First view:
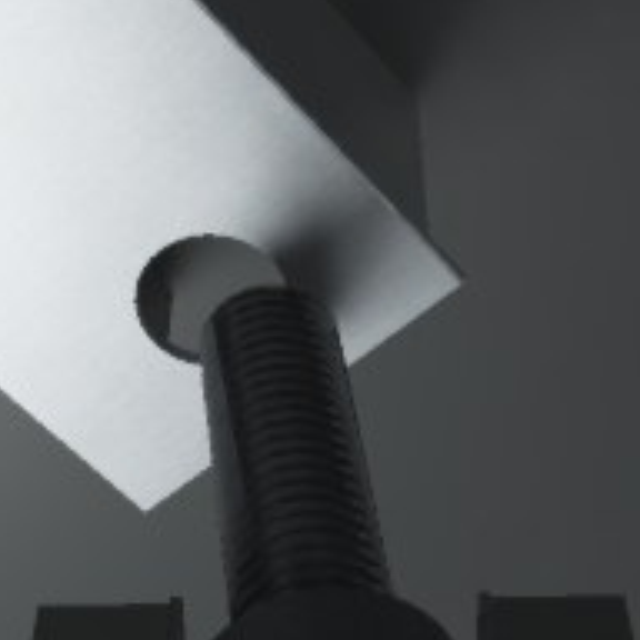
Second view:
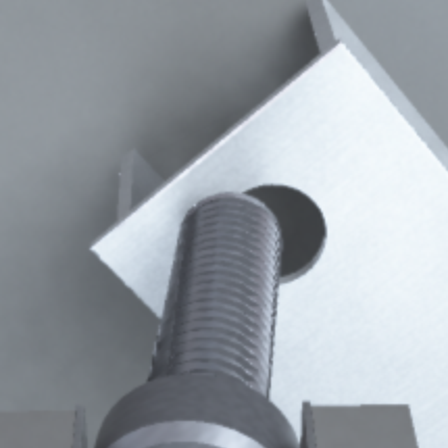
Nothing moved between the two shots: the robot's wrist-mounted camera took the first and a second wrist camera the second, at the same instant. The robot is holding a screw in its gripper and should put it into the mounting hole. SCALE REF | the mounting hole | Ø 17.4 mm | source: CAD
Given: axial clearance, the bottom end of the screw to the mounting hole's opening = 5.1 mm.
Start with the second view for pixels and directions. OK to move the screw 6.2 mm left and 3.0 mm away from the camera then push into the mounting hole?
Not yet. That move goes the wrong way. Swing the screw's back end 6 degrees right, pivoting on its leading end. Move the screw 6.2 mm right and 3.0 mm away from the camera. Then push it straight in.

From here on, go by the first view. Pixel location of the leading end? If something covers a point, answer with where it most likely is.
[269, 343]

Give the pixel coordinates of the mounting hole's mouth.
[211, 302]

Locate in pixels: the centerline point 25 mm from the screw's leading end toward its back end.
[290, 472]

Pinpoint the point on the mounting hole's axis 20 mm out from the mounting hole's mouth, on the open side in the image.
[203, 404]

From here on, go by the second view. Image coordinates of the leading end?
[231, 237]

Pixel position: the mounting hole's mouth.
[271, 236]

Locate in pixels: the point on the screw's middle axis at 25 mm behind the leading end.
[219, 317]

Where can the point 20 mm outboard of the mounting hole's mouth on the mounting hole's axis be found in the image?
[280, 293]

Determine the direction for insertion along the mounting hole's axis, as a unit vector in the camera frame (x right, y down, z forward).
[0.00, -0.54, 0.84]

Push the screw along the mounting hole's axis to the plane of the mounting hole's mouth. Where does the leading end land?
[229, 223]

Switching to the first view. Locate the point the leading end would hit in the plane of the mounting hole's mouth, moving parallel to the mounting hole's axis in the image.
[269, 318]
